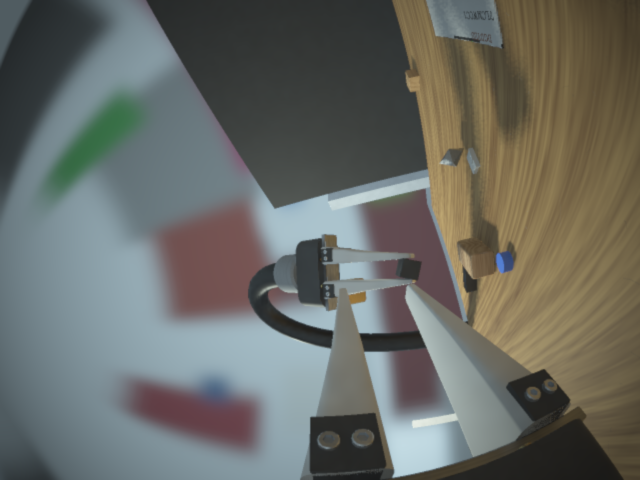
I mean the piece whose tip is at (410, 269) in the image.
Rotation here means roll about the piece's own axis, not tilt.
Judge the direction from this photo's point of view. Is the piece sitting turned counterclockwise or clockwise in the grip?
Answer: Clockwise
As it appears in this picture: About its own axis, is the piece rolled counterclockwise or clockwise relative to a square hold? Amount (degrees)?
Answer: Clockwise, 15.5°
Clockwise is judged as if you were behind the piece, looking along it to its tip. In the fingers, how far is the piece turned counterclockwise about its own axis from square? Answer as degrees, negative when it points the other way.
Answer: 15.5
